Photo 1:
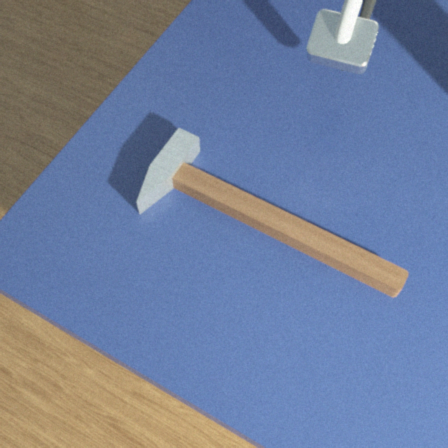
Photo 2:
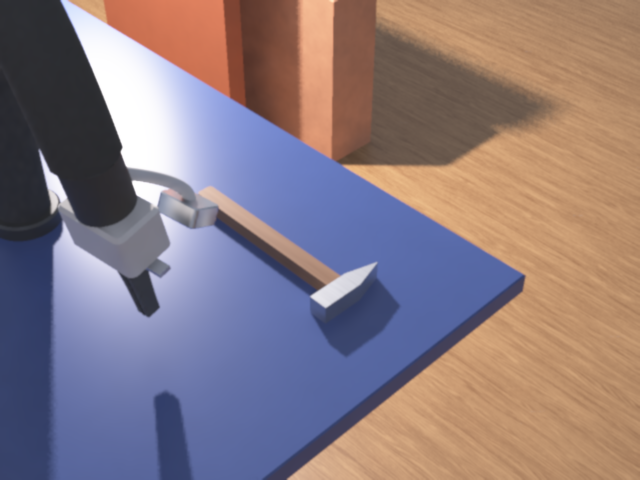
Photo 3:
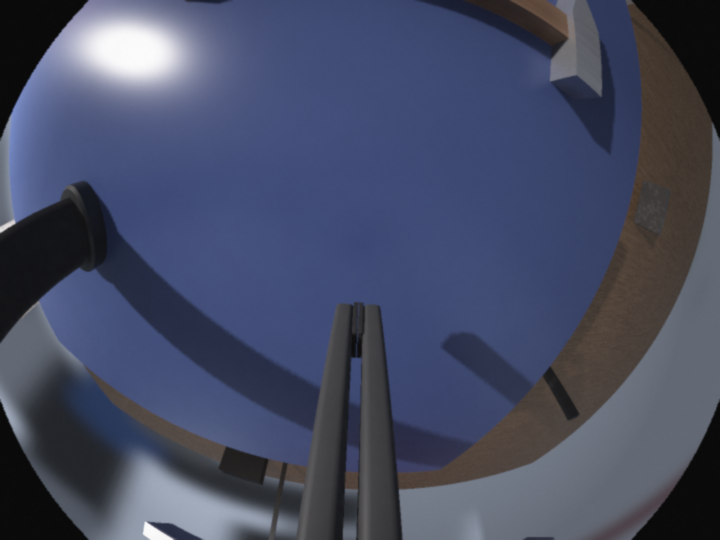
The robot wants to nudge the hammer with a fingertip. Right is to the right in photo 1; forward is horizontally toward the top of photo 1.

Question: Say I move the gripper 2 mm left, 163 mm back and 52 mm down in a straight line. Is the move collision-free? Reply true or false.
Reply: false
